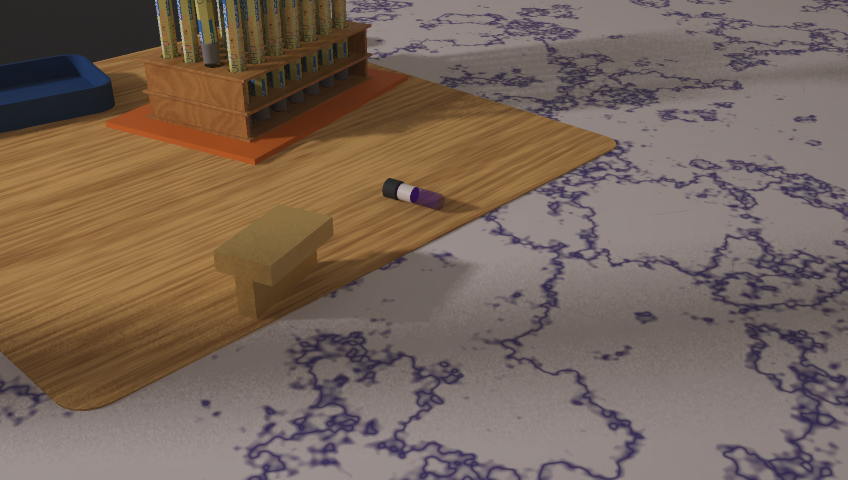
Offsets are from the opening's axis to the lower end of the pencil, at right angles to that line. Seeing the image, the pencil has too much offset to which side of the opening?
The left
